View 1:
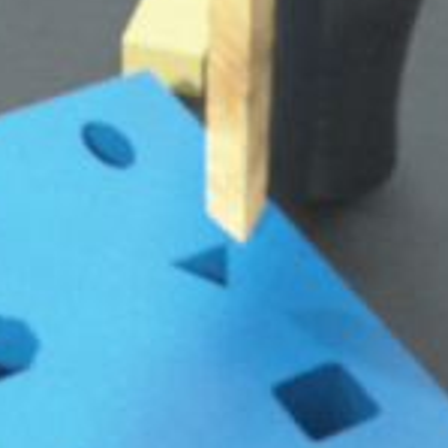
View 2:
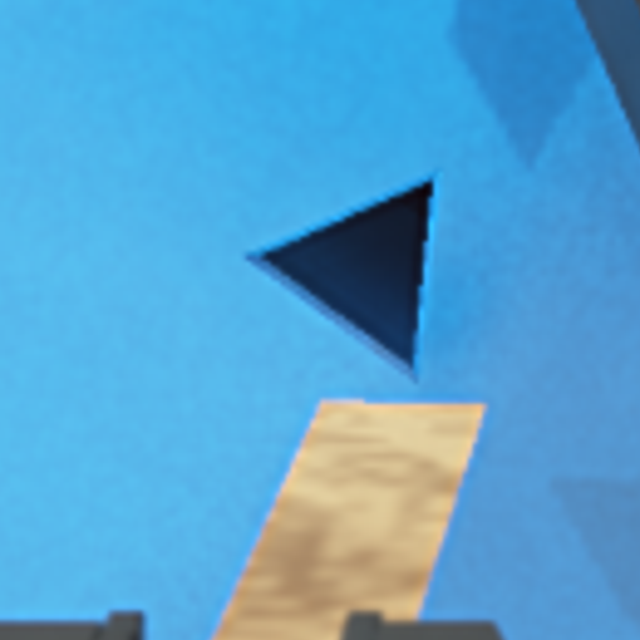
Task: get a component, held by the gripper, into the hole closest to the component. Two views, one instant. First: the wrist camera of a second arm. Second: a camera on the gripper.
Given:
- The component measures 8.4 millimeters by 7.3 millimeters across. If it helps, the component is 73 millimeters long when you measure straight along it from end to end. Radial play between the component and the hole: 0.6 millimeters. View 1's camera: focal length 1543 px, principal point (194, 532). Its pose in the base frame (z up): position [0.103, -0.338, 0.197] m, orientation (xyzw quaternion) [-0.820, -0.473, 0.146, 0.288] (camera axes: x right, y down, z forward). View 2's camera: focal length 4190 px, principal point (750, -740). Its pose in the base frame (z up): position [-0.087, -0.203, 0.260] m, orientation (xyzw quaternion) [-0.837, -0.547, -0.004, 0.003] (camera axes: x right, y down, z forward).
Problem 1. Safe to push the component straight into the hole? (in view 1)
No. Swing the component's rear end 2 degrees to the right, pivoting on its tip. Roll it 24 degrees anticlockwise, as seen from its rear end. Shift the component 4 mm to the left and 5 mm away from the viewer. Then slide it straight in.
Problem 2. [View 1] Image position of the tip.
(238, 220)
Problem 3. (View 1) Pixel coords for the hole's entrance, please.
(209, 263)
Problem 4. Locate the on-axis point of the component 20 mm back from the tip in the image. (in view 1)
(241, 107)
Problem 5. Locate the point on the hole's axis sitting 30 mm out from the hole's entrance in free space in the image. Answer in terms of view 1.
(218, 100)
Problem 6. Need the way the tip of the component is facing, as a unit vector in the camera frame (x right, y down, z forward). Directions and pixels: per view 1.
[0.00, 0.59, 0.81]
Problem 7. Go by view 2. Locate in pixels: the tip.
(403, 450)
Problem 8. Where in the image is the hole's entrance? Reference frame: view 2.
(367, 269)
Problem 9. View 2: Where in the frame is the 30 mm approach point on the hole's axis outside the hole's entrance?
(315, 424)
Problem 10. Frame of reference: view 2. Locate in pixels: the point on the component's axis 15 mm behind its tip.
(367, 547)
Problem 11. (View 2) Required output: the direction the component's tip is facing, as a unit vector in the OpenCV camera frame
[0.03, -0.02, 1.00]
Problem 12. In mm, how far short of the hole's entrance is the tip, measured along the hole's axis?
14 mm
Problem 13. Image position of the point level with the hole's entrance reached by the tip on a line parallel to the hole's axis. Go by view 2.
(422, 378)
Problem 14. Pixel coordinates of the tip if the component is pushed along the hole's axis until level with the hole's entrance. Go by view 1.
(233, 289)
